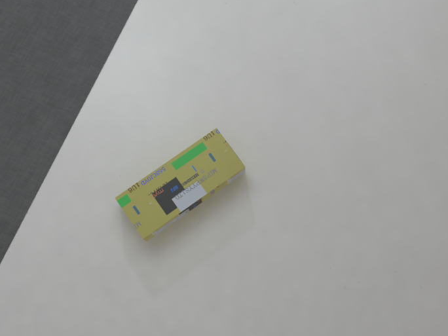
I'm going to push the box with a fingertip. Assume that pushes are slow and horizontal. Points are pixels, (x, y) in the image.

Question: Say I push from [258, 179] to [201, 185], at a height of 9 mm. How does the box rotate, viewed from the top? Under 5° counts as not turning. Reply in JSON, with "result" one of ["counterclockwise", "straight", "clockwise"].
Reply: {"result": "counterclockwise"}
